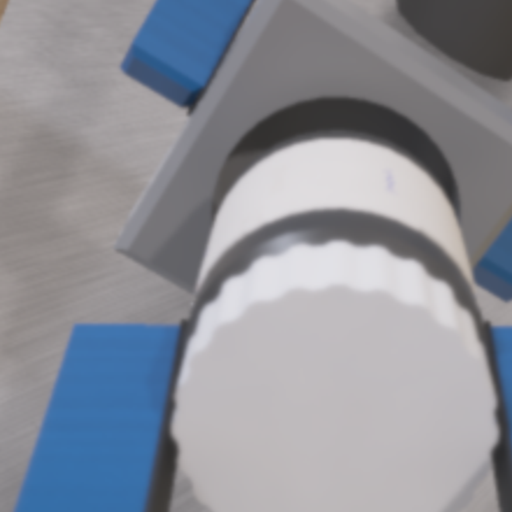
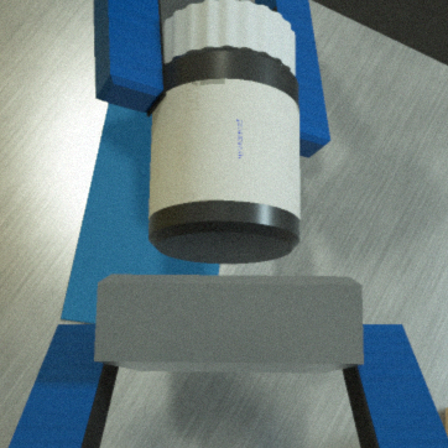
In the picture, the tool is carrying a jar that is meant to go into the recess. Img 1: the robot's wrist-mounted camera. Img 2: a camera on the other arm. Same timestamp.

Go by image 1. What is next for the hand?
It's lined up and straight, so guide it straight in.
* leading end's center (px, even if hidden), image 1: (336, 245)
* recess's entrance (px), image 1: (336, 219)
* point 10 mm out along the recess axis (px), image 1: (336, 241)
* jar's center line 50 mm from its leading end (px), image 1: (335, 403)
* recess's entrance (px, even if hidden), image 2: (223, 295)
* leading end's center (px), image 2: (224, 249)
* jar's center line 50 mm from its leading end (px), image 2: (226, 65)
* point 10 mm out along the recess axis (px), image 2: (224, 256)
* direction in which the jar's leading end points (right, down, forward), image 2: [-0.01, 0.99, -0.16]
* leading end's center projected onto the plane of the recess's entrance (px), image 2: (223, 295)
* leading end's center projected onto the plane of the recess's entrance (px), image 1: (336, 219)
